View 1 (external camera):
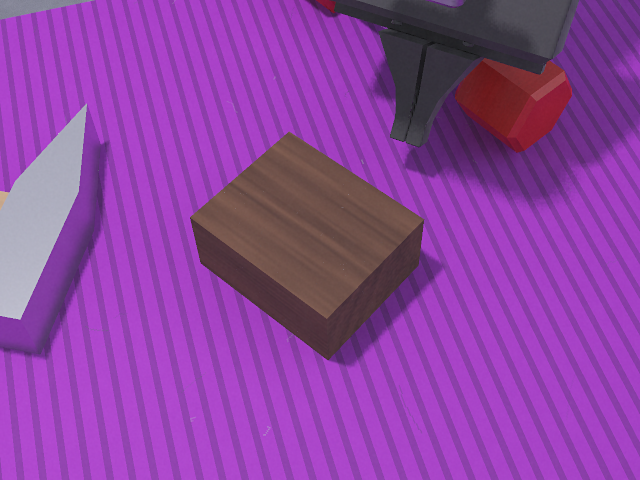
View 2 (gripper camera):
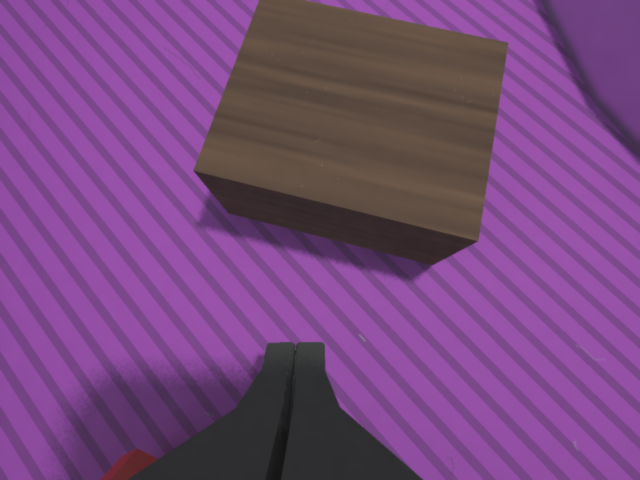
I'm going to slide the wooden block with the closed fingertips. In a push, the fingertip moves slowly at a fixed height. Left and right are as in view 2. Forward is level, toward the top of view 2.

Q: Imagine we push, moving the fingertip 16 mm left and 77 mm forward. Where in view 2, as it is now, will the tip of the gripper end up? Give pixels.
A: (252, 120)

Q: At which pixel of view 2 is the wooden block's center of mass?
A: (353, 137)

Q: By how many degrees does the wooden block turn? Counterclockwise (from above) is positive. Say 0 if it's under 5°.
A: -34

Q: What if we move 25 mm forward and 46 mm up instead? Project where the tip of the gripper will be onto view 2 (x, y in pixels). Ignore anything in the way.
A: (280, 233)

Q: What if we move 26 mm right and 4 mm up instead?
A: (392, 363)

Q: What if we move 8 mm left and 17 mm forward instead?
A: (270, 301)
